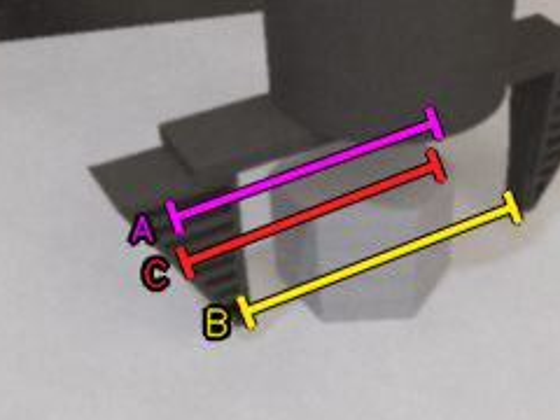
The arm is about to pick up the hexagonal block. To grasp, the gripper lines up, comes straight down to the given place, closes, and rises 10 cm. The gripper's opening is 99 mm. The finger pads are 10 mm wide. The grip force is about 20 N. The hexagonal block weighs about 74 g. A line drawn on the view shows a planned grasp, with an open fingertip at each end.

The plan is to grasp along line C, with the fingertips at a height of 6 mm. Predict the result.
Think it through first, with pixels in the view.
Open fingertips: (185, 262) and (435, 165)
Way in: clear.
The fingers overlap it by 33 mm from their tips.
They meet a corner or a slope.
That's too steep for friction to hold.
Answer: It slips out as the fingers close.
